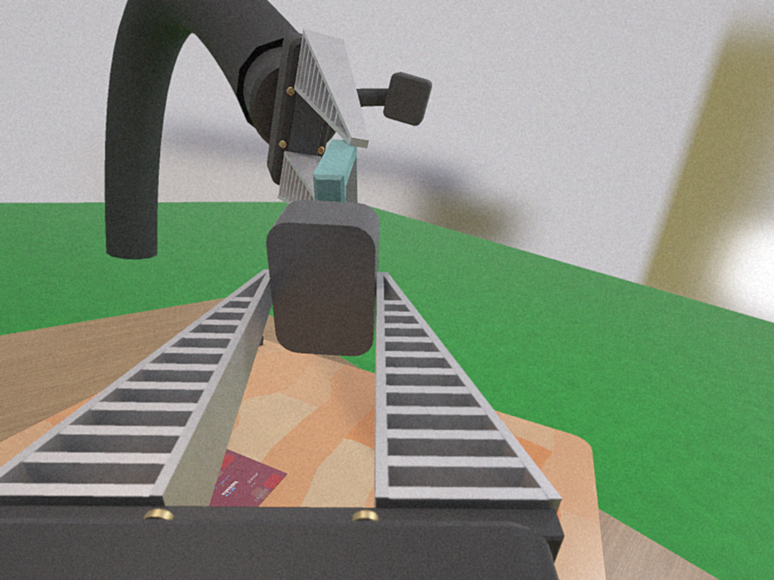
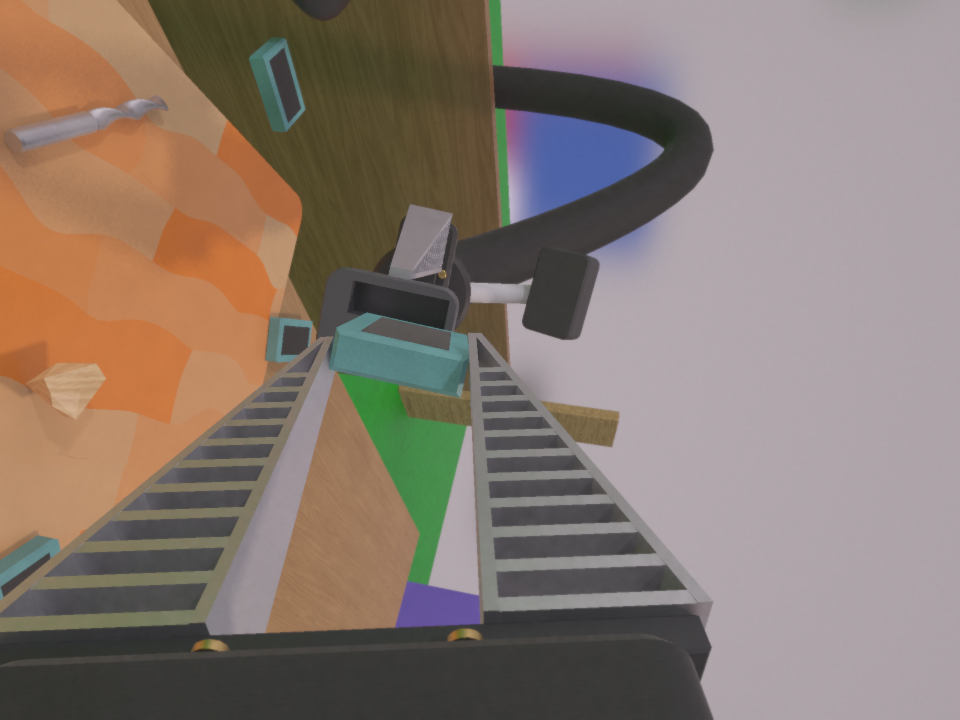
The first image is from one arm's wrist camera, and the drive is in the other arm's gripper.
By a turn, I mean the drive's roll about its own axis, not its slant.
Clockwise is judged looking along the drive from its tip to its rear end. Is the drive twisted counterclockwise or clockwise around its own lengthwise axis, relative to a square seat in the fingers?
counterclockwise

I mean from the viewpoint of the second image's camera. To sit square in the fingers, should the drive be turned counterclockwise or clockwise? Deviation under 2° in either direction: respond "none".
counterclockwise
